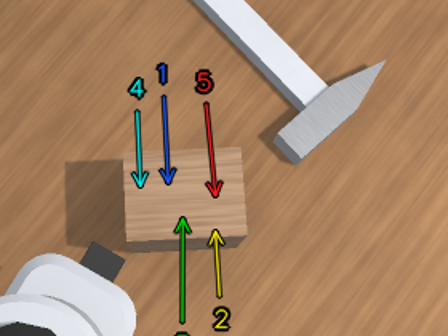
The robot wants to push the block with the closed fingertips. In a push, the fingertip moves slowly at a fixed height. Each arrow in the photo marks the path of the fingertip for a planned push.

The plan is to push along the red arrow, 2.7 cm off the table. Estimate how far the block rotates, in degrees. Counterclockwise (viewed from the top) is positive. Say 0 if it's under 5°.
-46
